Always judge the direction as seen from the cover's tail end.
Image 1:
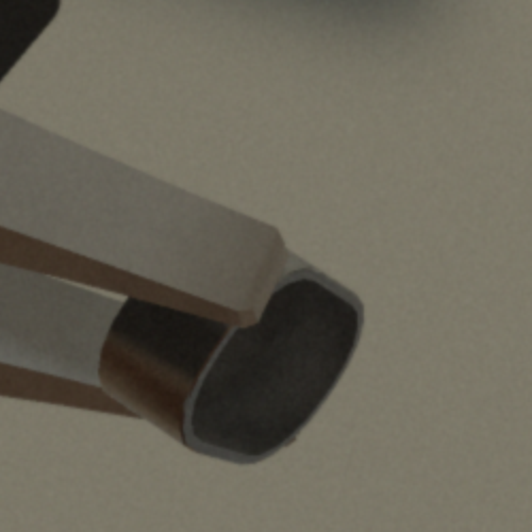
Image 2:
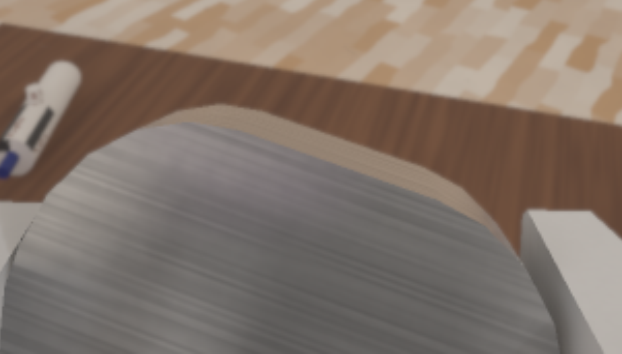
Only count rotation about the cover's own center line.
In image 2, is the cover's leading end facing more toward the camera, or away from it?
away
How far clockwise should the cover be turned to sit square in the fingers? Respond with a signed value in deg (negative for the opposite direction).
-17
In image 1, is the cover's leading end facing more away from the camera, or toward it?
toward
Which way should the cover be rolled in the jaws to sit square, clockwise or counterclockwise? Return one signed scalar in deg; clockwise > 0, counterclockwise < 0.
-17
